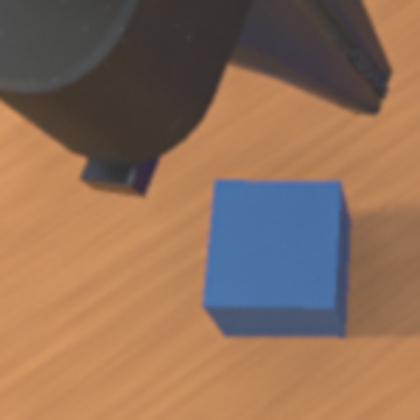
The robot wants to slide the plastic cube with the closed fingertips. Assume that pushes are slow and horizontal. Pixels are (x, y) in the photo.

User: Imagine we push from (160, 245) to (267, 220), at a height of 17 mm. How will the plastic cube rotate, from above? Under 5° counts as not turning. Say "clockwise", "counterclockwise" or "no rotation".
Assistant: clockwise
